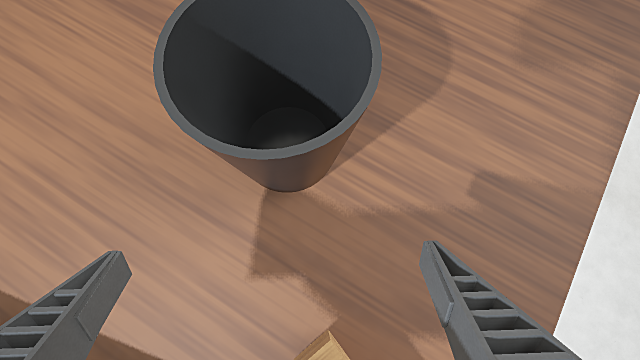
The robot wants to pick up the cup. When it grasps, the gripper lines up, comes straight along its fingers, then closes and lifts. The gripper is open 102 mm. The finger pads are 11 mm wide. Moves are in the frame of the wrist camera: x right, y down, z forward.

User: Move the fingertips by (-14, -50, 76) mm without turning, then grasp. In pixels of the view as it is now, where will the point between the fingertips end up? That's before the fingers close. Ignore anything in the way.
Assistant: (268, 140)

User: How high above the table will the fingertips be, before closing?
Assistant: 12 mm

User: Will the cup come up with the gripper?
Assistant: Yes.
